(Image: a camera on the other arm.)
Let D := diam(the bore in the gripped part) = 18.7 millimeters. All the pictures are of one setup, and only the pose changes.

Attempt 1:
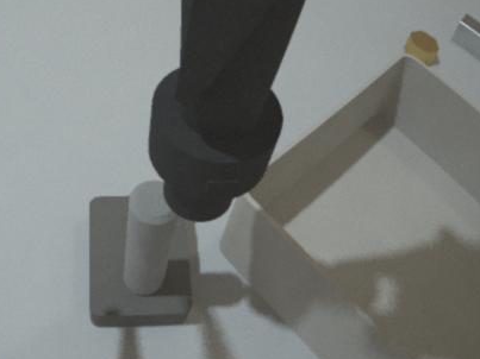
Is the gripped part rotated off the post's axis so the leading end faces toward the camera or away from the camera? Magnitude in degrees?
0 deg

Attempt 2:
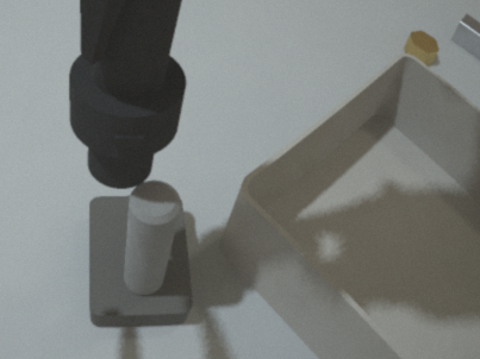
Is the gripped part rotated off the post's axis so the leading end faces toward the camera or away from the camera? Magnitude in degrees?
Toward, 6 deg

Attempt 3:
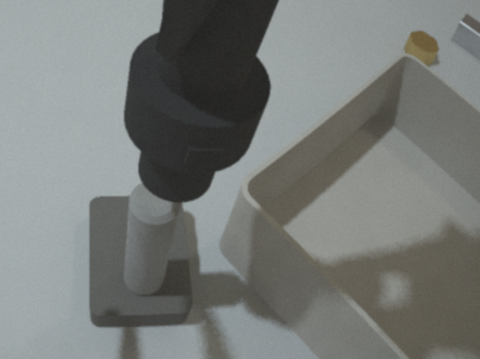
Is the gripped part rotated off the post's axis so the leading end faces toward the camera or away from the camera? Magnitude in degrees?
Toward, 2 deg

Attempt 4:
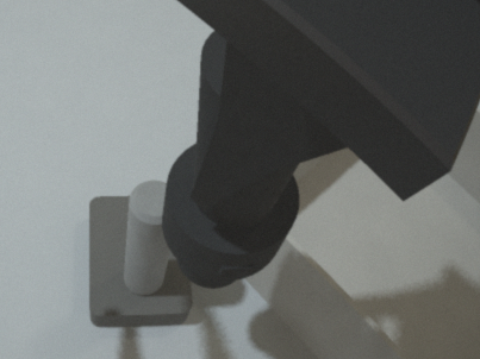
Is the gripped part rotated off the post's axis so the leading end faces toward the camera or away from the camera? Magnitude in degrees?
Away, 2 deg

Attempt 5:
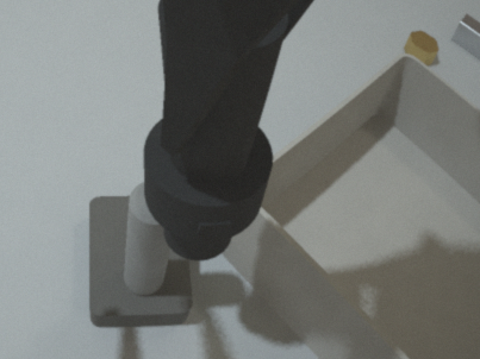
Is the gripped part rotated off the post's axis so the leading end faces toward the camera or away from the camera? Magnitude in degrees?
Toward, 2 deg

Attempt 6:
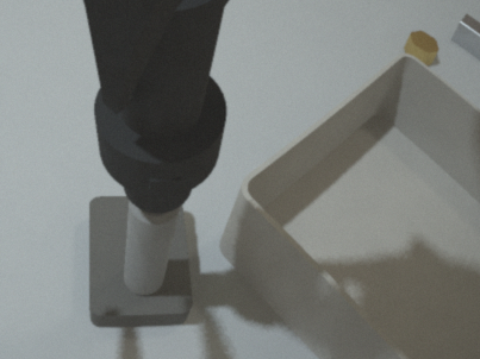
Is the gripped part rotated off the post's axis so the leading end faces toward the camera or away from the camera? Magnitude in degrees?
Away, 4 deg

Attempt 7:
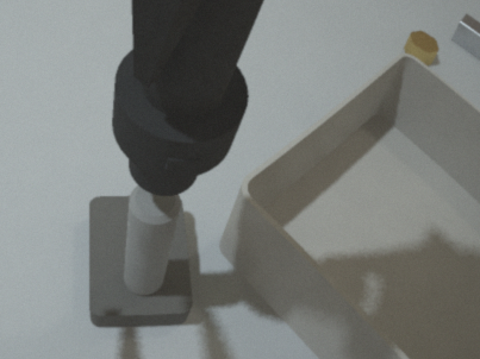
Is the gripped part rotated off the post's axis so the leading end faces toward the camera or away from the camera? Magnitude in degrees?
Away, 4 deg

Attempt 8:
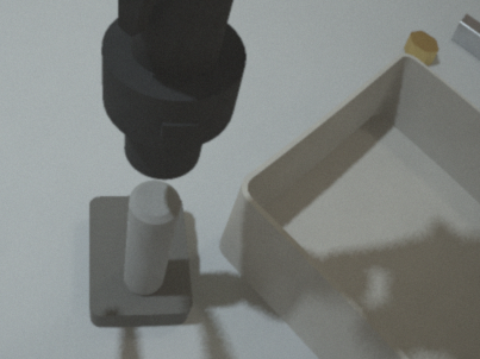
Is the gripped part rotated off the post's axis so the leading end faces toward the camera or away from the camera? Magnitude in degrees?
0 deg
